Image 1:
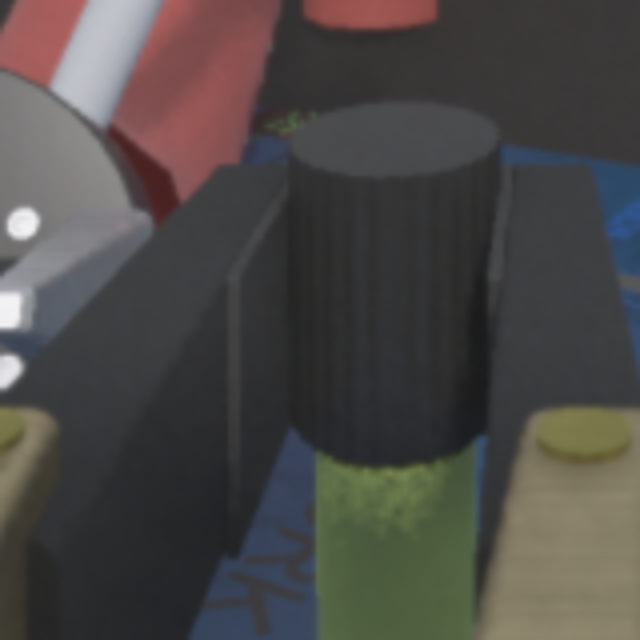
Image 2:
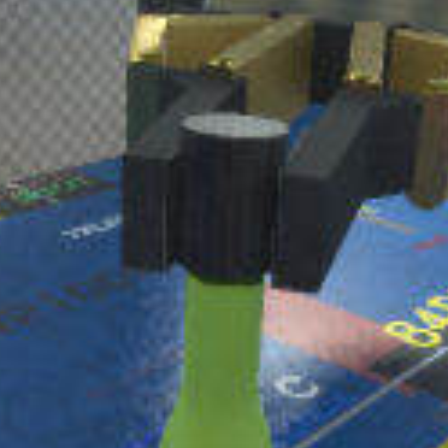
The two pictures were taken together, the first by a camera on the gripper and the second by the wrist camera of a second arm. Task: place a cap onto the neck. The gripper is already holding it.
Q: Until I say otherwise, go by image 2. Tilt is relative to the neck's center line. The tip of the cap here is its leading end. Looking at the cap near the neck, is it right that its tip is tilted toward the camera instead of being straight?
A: Yes
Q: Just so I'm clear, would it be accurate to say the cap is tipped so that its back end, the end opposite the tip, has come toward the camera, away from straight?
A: No
